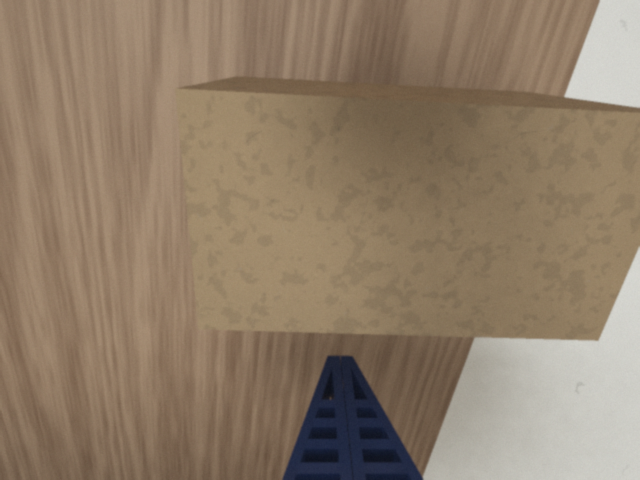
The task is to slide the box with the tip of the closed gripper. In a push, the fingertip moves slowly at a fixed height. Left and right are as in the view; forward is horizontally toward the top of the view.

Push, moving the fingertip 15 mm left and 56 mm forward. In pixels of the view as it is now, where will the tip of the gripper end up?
[283, 197]

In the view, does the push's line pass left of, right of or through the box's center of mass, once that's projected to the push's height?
Left of it

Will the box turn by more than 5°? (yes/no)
yes

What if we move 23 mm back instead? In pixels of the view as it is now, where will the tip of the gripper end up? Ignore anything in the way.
[337, 421]

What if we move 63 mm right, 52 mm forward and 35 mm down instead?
[520, 176]
